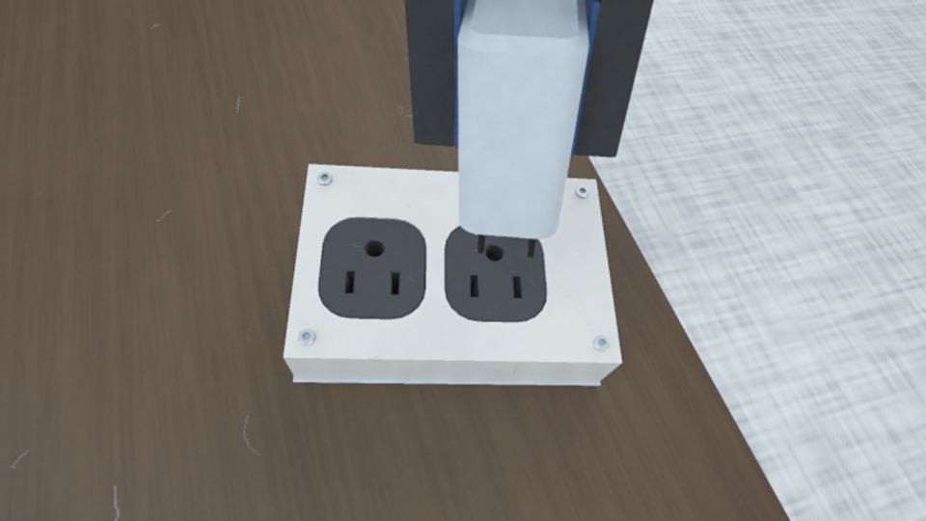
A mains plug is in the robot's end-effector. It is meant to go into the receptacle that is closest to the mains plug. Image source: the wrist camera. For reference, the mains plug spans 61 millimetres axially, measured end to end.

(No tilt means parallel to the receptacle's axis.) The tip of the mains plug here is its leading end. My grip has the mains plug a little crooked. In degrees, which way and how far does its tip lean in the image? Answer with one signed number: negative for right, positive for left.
-11°

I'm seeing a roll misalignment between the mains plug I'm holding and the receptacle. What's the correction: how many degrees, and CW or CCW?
8° CCW

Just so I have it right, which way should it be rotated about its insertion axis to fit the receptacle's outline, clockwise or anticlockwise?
Anticlockwise

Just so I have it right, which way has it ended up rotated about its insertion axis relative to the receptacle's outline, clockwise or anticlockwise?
Clockwise

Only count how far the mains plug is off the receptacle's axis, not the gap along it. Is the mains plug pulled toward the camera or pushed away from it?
pushed

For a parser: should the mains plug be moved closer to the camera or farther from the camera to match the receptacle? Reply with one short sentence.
It should be moved closer to the camera.

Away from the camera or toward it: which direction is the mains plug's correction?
Toward the camera.

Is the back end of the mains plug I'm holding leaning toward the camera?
No.

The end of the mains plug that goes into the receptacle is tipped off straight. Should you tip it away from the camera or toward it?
away

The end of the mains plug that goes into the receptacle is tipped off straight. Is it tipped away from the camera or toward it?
toward
